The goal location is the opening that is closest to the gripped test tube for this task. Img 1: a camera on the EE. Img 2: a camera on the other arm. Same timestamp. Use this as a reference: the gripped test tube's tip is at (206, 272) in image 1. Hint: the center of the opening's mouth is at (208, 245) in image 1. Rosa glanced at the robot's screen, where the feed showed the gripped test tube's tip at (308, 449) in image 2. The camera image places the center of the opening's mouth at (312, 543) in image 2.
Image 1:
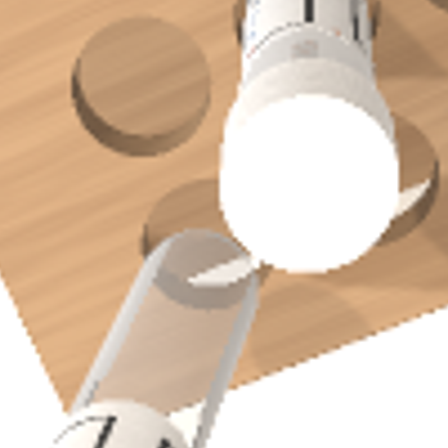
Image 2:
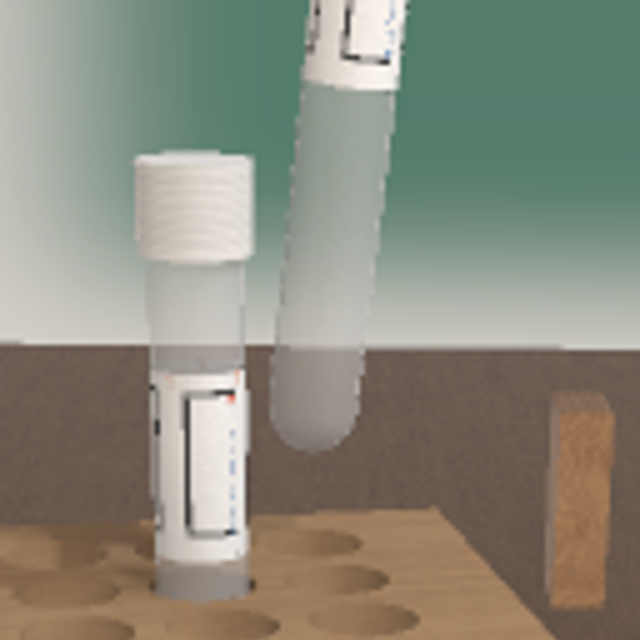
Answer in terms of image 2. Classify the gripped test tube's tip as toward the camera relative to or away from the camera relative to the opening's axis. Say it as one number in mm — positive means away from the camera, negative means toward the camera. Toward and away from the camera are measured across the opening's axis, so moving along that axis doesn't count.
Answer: -1.8

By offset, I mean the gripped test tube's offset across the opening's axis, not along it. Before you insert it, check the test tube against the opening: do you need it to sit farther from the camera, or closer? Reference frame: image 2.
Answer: Farther

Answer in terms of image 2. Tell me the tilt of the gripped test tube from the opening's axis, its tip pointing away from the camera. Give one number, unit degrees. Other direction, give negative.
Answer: 1.5

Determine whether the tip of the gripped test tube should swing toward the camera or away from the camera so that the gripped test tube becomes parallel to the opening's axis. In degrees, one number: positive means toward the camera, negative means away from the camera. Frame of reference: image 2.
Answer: 1.5

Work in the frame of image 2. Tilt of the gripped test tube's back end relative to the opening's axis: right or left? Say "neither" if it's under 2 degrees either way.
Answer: Right
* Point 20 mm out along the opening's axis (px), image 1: (202, 317)
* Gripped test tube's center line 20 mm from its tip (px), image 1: (172, 350)
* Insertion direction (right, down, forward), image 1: [0.09, -0.54, 0.84]
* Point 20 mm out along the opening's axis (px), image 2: (312, 393)
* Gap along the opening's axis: 13.1 mm
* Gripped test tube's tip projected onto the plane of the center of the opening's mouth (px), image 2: (308, 546)
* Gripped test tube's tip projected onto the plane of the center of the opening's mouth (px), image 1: (210, 227)

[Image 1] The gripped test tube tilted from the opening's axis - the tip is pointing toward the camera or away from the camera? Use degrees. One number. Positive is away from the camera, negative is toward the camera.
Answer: -0.5

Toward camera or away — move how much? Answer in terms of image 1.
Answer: 1.9 mm away from the camera.
